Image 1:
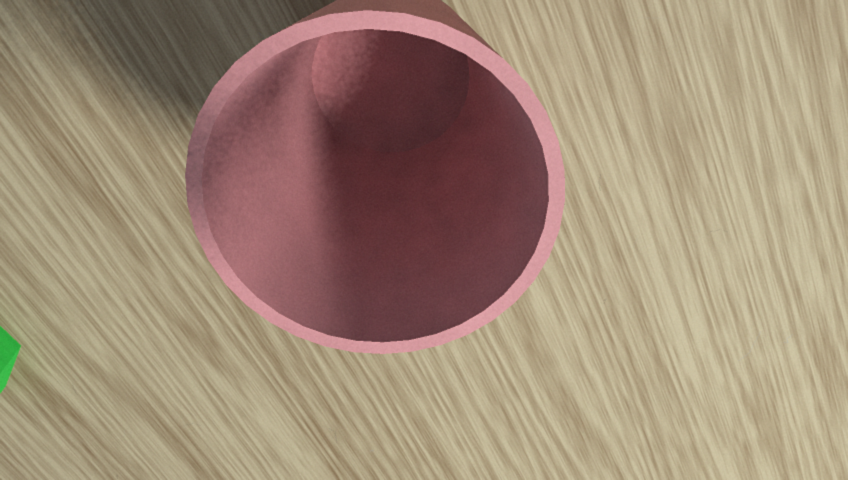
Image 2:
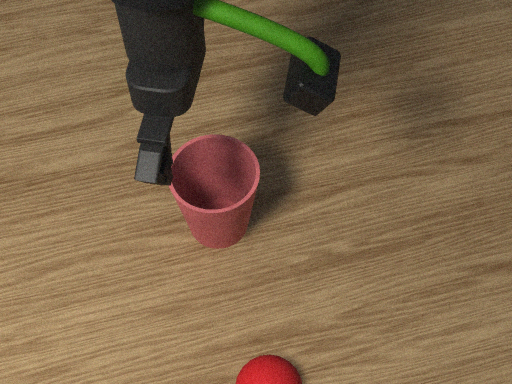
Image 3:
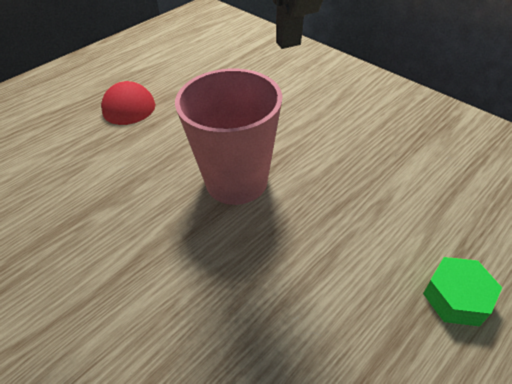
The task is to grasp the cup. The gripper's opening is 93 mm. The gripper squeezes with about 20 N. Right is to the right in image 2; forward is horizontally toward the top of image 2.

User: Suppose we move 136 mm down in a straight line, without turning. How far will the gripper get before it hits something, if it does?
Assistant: About 123 mm
